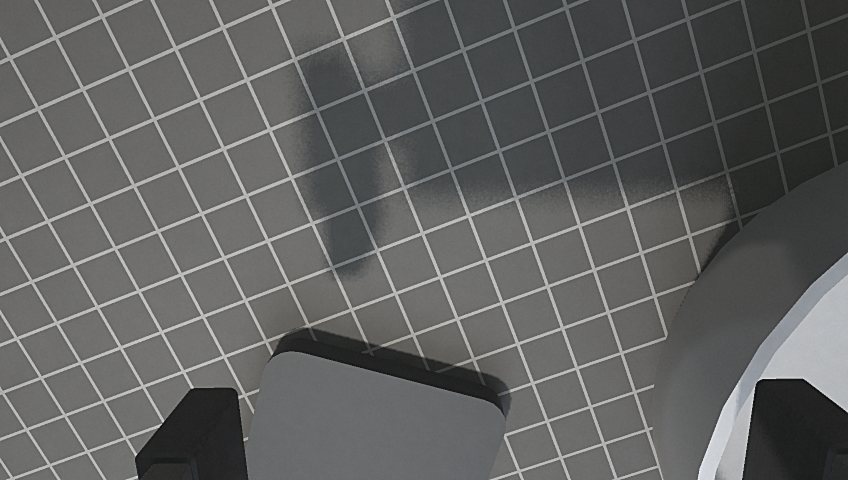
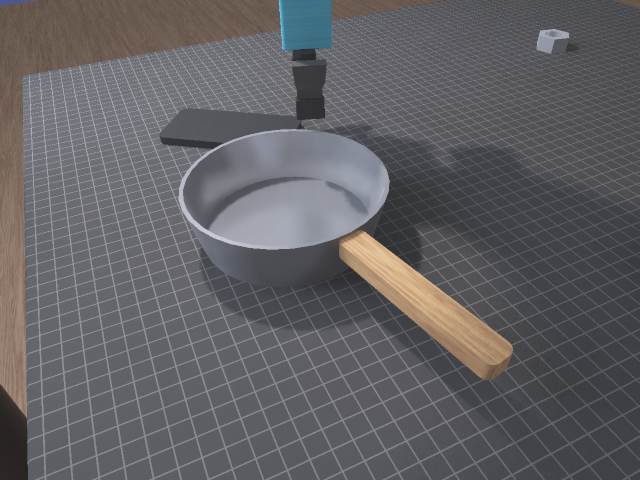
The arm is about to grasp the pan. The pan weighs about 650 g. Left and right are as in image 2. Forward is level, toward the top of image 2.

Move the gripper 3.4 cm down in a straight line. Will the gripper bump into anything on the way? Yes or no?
Yes
